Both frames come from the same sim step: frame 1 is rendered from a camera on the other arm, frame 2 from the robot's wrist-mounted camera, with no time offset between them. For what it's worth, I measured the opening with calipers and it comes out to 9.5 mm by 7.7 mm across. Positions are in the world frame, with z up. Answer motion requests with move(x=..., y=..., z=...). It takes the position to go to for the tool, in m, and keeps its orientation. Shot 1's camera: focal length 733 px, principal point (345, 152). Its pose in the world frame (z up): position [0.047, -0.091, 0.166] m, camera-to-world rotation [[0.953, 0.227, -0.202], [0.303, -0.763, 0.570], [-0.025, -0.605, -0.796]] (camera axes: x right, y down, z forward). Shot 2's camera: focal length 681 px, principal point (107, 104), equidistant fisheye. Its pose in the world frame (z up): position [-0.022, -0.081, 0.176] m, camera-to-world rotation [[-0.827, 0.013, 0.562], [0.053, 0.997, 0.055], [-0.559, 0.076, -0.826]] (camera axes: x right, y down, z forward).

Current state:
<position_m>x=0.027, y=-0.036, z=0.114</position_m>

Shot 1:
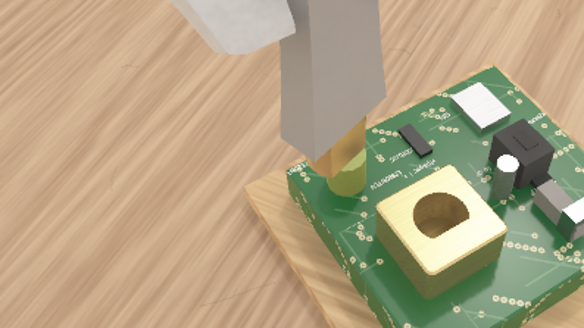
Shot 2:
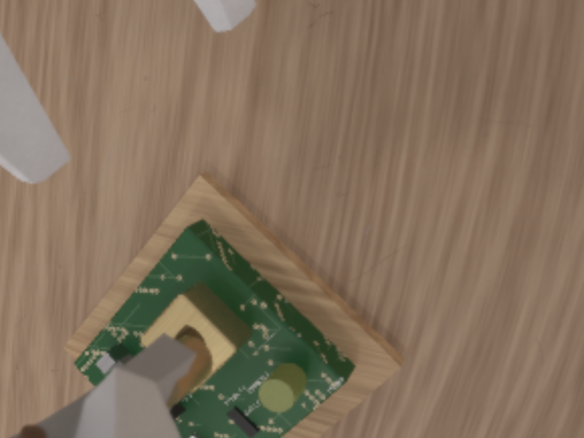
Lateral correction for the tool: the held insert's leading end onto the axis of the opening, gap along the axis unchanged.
move(x=0.041, y=-0.026, z=0.114)
